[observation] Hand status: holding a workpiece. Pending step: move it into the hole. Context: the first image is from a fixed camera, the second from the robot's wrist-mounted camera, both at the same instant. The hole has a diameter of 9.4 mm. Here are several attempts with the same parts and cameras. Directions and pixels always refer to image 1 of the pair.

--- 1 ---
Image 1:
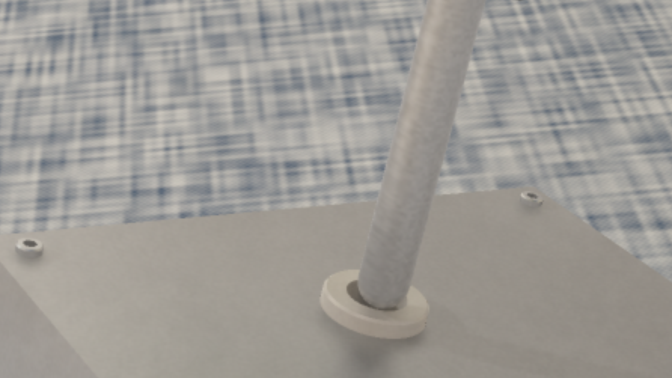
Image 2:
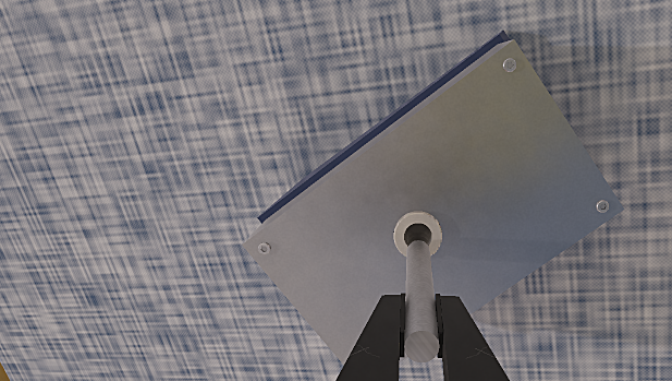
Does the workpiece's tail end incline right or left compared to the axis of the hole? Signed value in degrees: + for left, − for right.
0.1
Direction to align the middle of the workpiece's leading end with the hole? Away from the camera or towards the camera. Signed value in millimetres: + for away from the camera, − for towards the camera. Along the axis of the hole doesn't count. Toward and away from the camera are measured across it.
4
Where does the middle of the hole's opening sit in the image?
(377, 294)
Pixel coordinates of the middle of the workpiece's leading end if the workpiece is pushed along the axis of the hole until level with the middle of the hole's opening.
(377, 307)

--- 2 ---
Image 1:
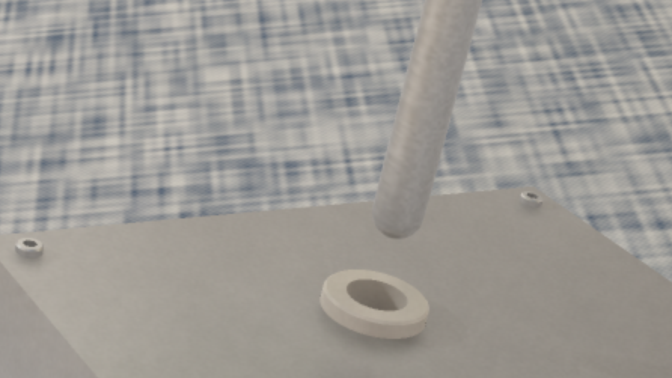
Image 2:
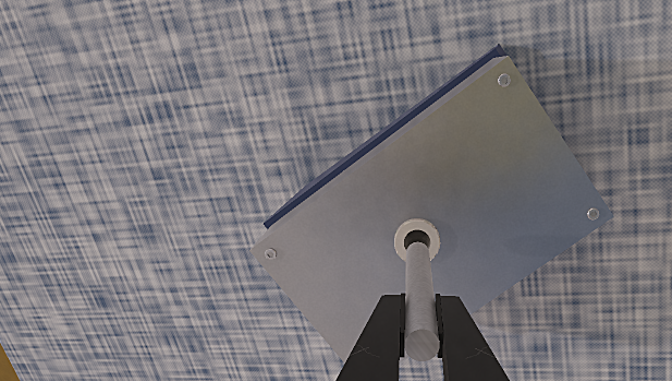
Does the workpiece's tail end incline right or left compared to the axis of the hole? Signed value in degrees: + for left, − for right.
0.0
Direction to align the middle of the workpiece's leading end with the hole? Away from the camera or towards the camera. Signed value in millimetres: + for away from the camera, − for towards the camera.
0
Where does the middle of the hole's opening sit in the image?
(377, 294)
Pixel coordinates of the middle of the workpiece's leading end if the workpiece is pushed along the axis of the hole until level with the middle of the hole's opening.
(377, 294)

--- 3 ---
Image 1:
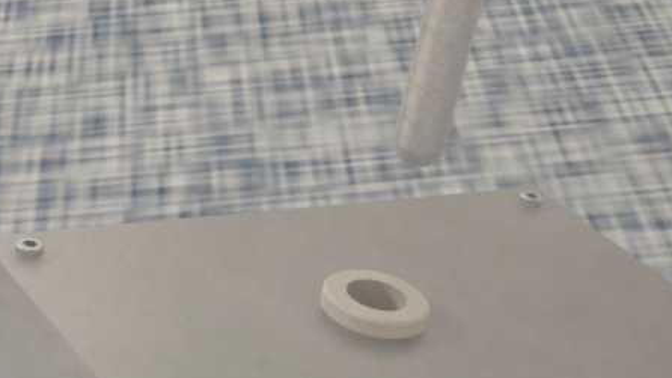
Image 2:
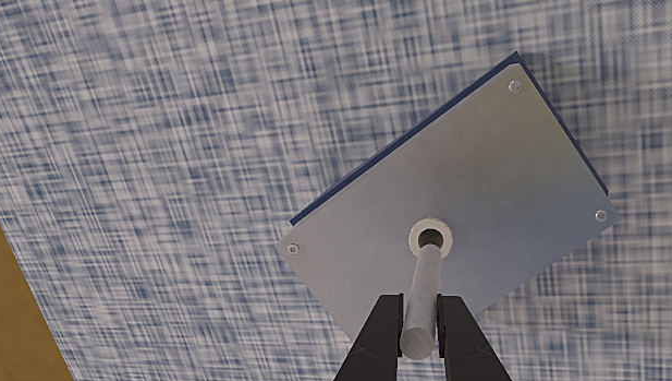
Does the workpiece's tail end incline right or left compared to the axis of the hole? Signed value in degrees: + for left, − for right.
0.5
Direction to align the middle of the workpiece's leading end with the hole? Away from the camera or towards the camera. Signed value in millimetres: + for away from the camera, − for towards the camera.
-2
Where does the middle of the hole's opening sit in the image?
(377, 294)
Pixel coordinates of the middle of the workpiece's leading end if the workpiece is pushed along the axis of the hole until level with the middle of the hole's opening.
(381, 291)

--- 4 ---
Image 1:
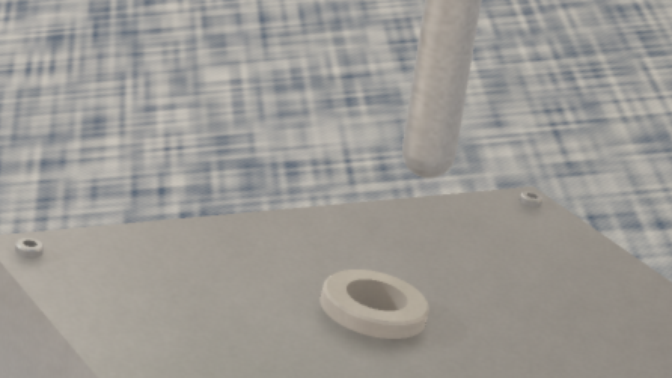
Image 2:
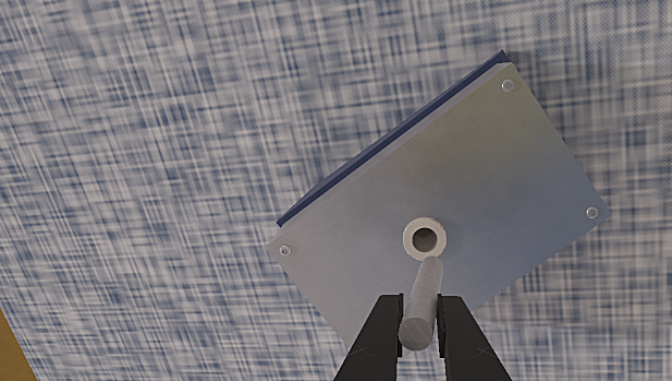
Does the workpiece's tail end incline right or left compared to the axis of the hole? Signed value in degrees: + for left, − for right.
5.4
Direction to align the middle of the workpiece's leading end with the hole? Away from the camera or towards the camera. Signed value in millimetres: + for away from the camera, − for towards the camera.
3
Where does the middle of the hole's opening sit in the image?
(377, 294)
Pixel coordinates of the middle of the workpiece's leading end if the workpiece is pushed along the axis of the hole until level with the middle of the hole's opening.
(390, 307)

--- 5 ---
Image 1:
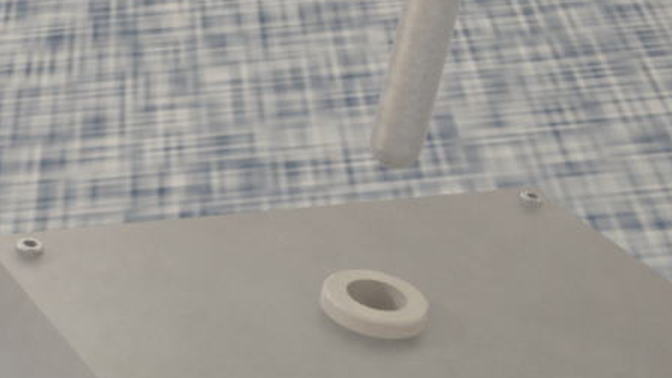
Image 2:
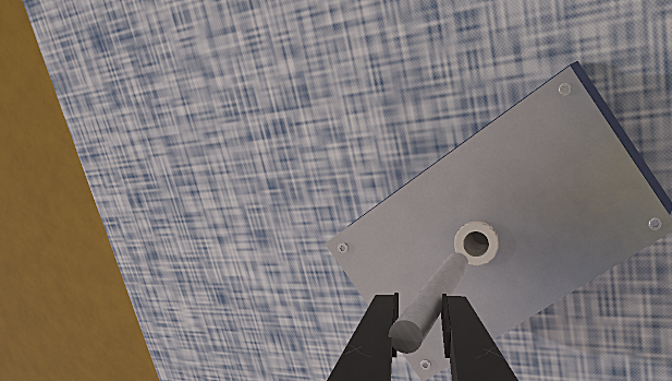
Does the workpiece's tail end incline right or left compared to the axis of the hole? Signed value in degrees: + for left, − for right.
0.0
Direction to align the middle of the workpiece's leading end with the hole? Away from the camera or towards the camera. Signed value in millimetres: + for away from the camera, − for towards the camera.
2
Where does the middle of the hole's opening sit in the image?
(377, 294)
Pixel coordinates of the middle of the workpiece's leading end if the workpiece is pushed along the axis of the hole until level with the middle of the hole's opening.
(357, 296)
